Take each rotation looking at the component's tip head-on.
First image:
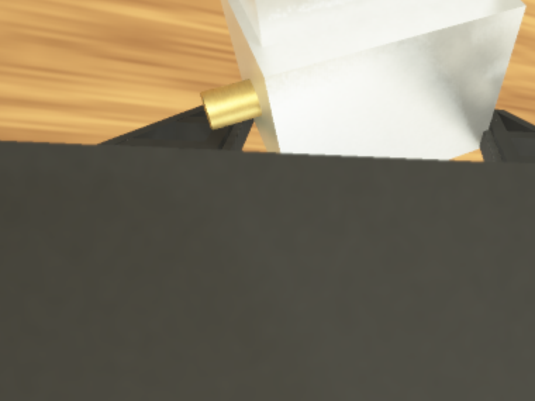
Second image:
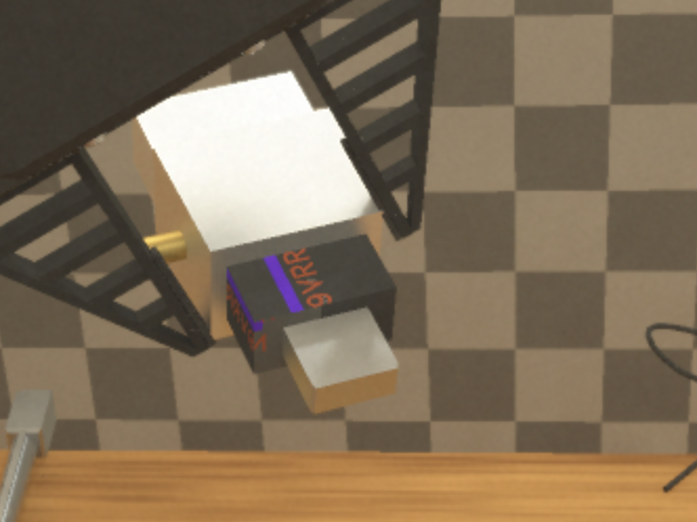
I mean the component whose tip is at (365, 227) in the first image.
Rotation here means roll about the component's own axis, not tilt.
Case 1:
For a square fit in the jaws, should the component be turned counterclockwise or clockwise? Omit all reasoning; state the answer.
counterclockwise
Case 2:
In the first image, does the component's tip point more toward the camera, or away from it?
away
